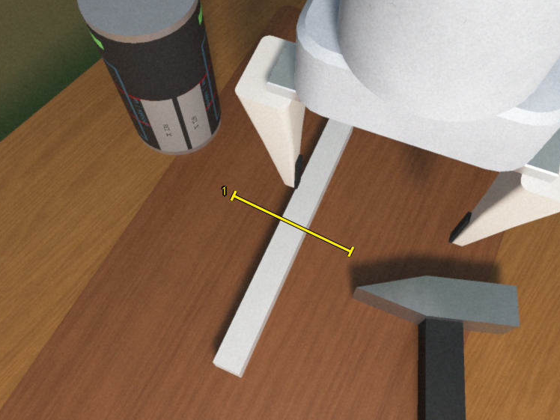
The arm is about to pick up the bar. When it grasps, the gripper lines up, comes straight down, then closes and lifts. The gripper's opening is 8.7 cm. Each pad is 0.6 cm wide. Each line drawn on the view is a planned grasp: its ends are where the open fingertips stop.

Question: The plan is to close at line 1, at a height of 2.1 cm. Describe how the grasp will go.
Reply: The fingers miss it, and close on air.
